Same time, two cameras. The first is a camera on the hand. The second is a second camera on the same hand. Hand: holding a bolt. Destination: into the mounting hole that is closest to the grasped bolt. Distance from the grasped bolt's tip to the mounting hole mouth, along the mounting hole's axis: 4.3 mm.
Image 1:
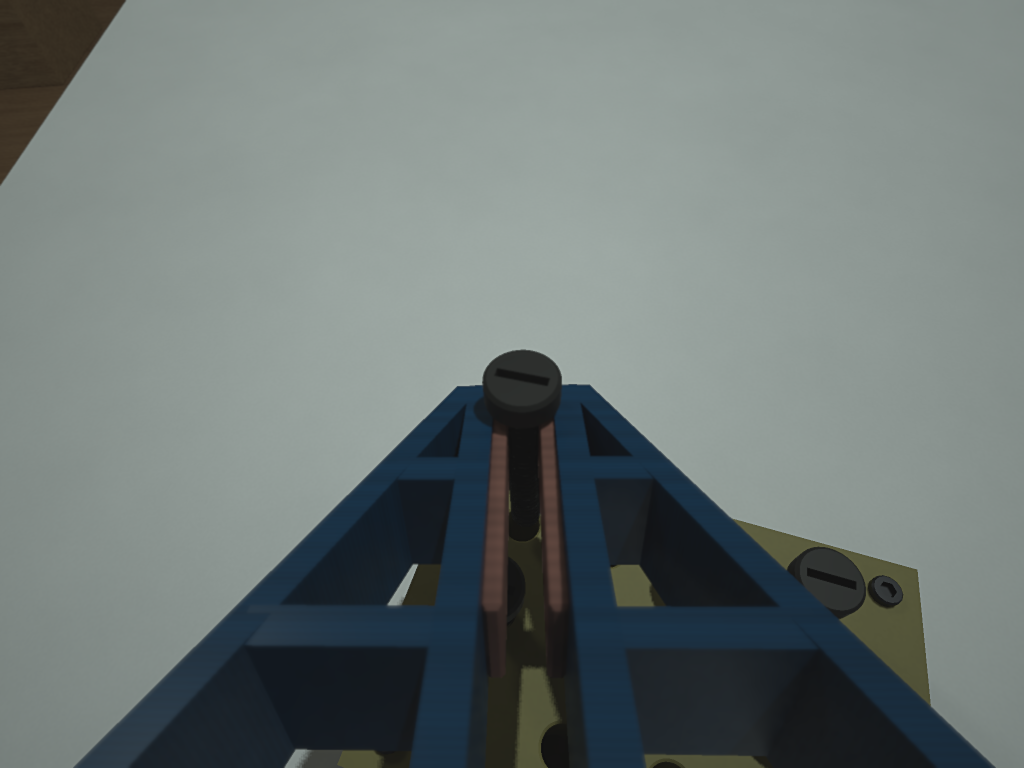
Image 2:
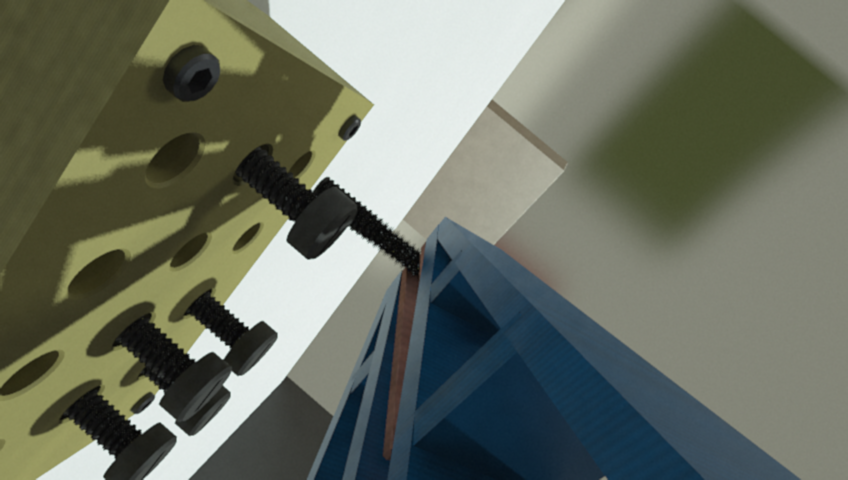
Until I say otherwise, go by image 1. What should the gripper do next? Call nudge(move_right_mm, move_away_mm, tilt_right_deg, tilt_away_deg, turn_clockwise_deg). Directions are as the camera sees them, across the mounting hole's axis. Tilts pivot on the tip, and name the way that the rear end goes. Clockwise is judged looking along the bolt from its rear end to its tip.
nudge(-0.6, 0.0, 1, -3, 0)
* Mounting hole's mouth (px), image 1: (522, 523)
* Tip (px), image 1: (525, 514)
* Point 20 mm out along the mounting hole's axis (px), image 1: (522, 472)
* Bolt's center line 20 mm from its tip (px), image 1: (524, 453)
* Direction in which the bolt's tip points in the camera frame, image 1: [0.05, 0.62, 0.79]
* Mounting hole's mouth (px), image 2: (300, 167)
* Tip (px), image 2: (319, 187)
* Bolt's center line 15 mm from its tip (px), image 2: (392, 244)
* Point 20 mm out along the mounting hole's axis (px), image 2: (395, 247)
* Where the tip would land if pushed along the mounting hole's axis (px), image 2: (298, 170)
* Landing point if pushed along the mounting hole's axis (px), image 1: (525, 523)
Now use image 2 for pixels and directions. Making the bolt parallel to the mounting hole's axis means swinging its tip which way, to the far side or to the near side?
Far side
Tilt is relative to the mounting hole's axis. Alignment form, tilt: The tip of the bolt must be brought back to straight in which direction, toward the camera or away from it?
The tip must be brought back 2° away from the camera.
